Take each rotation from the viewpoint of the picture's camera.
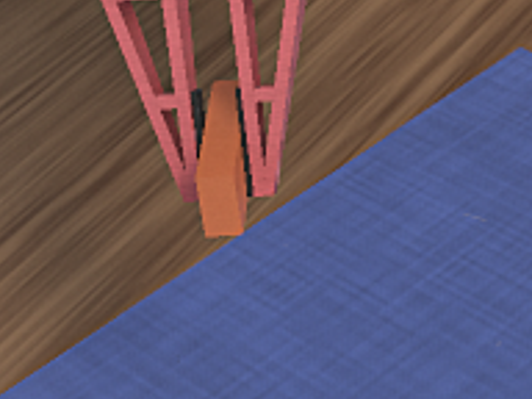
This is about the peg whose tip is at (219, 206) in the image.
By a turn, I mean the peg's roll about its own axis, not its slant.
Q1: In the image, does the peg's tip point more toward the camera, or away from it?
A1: Toward
